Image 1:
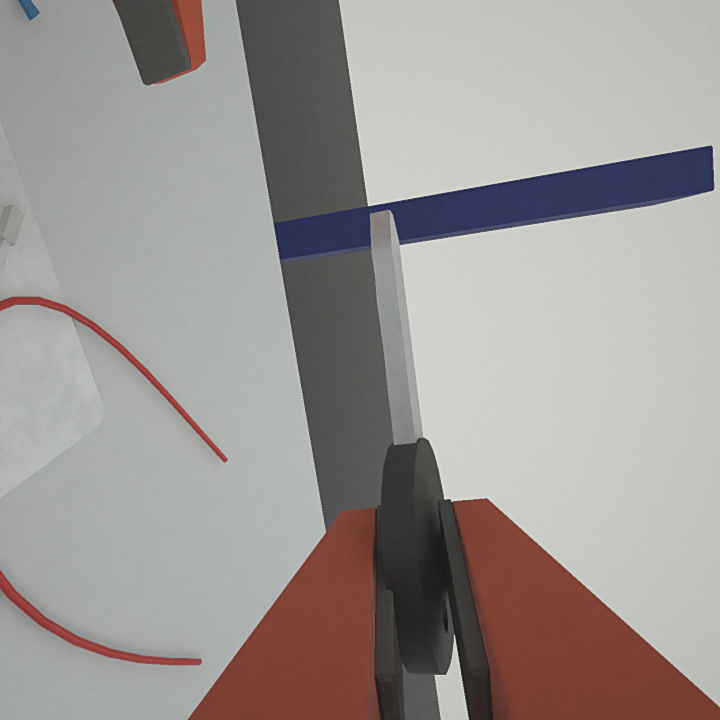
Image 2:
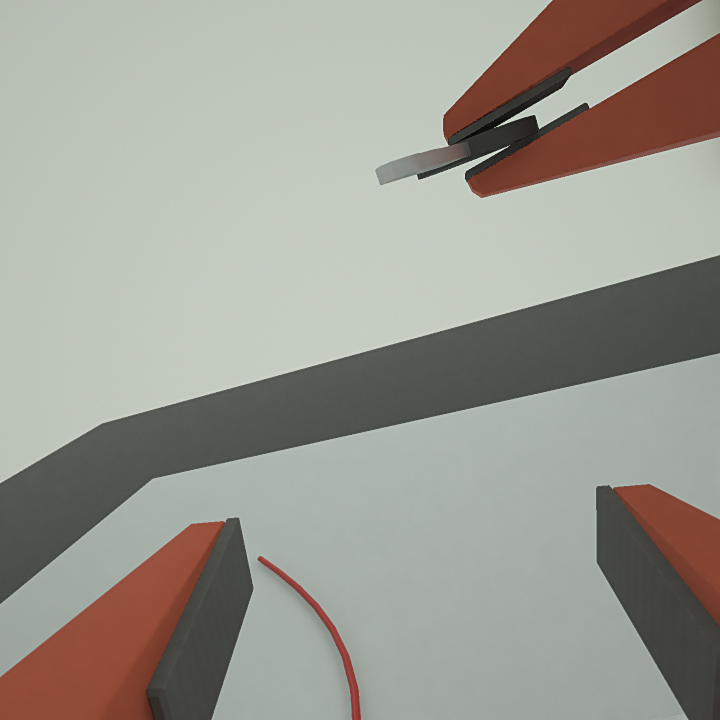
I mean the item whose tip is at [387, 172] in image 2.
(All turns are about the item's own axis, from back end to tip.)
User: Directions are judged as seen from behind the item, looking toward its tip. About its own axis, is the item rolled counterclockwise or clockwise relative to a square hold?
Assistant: counterclockwise
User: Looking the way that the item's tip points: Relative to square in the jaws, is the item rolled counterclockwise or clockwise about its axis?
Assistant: counterclockwise
